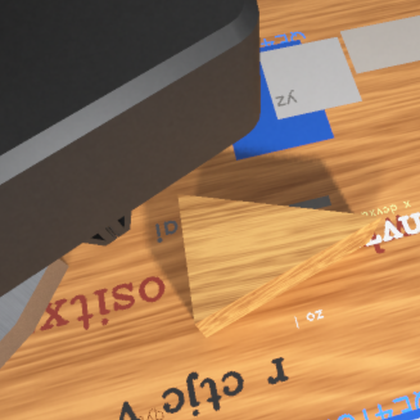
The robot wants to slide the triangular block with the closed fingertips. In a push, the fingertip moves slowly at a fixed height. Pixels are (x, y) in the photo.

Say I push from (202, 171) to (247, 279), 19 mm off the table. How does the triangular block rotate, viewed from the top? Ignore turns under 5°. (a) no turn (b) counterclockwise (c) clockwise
b
